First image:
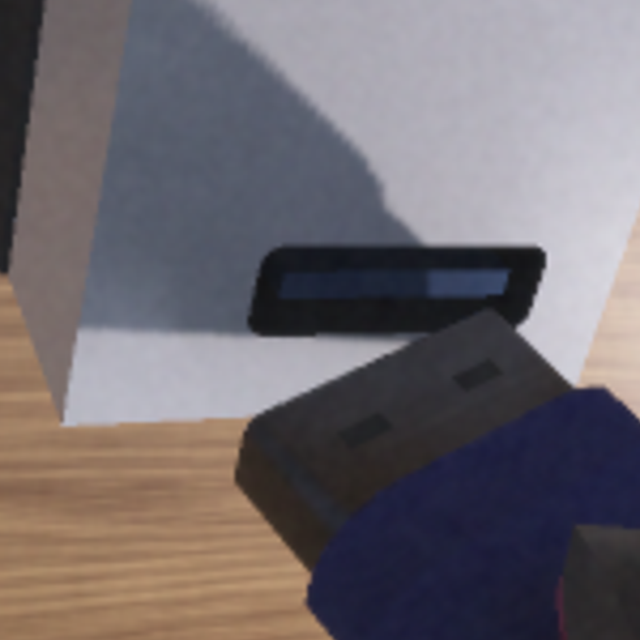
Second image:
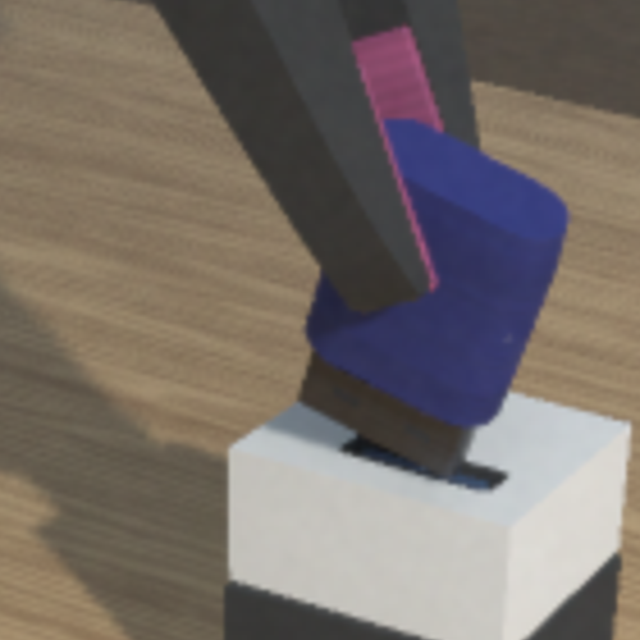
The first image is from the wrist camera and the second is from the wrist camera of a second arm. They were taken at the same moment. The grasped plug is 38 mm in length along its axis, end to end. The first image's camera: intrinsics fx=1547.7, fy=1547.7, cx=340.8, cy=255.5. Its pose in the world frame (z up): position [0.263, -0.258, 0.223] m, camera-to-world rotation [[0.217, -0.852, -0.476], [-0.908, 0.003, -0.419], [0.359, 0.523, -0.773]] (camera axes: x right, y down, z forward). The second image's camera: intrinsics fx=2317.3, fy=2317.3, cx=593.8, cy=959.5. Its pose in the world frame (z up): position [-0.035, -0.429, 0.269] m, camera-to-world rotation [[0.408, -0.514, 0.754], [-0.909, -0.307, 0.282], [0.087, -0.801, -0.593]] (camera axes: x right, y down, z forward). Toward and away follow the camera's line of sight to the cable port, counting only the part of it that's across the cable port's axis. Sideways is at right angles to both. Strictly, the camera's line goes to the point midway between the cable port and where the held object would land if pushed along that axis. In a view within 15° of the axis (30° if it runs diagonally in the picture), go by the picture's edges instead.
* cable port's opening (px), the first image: (402, 290)
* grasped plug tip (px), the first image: (368, 391)
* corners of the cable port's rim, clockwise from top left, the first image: (264, 245), (552, 245), (524, 330), (243, 337)
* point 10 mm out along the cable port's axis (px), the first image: (463, 375)
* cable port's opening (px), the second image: (424, 462)
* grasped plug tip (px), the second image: (382, 427)
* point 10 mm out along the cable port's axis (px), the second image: (427, 388)
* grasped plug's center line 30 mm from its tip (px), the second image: (449, 235)
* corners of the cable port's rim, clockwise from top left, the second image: (334, 451), (361, 431), (514, 473), (489, 494)
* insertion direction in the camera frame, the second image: [-0.09, 0.80, 0.59]
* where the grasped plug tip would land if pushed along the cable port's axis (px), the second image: (381, 467)
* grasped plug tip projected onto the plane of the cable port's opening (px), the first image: (338, 345)
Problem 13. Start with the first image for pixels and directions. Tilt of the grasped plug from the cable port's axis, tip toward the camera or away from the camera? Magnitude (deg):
toward, 20.0°
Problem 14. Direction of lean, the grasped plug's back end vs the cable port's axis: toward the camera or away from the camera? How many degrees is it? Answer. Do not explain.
away, 20.0°
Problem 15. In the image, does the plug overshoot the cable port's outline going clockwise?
No.
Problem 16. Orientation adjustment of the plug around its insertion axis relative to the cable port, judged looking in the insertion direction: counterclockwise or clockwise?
clockwise
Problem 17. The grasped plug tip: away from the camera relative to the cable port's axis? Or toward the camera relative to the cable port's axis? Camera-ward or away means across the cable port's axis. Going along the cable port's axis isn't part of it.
away
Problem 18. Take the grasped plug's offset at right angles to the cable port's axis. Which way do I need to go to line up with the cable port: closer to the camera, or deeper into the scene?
Closer to the camera.
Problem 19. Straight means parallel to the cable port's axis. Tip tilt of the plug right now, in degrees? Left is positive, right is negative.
+9.0°
